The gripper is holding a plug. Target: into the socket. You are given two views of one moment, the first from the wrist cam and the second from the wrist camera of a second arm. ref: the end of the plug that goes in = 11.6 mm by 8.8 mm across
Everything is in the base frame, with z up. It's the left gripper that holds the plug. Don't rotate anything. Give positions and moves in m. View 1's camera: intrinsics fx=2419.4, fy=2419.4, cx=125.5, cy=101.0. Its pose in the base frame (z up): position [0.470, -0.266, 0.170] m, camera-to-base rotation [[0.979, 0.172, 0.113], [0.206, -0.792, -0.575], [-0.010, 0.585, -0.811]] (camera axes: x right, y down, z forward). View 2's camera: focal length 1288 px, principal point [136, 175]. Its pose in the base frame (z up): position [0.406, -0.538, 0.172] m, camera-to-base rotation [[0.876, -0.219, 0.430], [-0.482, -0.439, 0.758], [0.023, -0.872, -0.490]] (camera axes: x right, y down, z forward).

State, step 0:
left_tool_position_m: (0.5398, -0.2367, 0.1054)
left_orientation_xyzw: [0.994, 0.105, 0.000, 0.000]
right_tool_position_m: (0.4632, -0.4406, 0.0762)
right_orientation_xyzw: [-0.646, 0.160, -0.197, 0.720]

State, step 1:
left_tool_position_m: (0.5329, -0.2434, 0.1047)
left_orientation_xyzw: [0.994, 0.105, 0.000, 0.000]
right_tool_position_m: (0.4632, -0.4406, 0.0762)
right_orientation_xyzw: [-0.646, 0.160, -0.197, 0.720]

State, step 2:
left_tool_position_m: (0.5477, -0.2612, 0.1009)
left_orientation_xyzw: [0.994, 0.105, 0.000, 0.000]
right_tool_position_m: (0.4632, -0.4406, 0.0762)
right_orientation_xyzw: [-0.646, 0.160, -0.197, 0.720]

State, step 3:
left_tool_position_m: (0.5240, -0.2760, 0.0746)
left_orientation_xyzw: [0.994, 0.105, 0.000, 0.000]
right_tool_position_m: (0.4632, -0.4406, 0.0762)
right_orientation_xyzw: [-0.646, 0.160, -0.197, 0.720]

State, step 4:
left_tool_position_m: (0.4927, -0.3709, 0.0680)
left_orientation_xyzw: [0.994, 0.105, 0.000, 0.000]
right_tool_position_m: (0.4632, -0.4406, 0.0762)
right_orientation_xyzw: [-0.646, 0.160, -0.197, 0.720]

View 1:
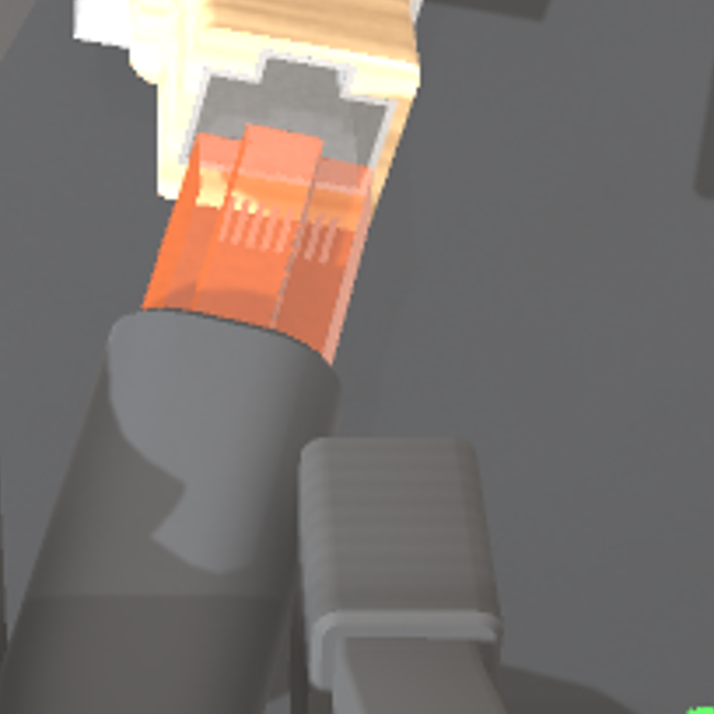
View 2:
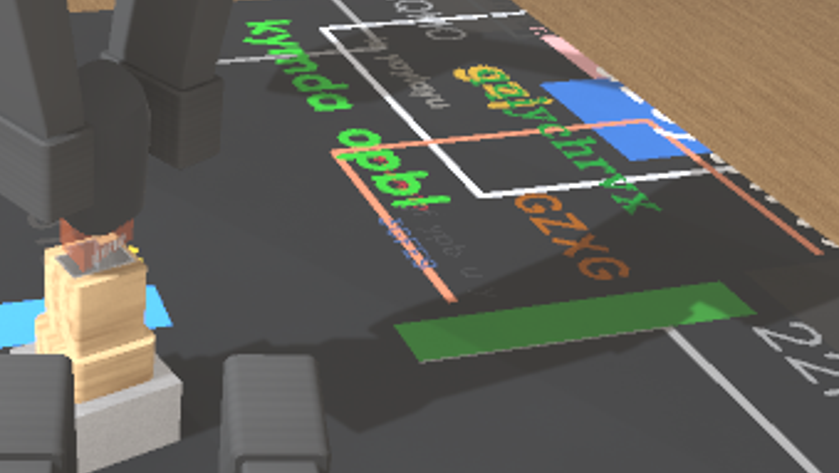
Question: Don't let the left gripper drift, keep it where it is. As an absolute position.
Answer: (0.4927, -0.3709, 0.0680)

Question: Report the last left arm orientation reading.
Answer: [0.994, 0.105, 0.000, 0.000]

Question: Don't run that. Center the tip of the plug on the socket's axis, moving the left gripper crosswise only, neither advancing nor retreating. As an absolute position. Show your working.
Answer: Now at (0.4927, -0.3709, 0.0680)
Move by (0.0000, 0.0007, 0.0000)
x: 0.4927 + 0.0000 = 0.4927
y: -0.3709 + 0.0007 = -0.3702
z: 0.0680 + 0.0000 = 0.0680
Answer: (0.4927, -0.3702, 0.0680)
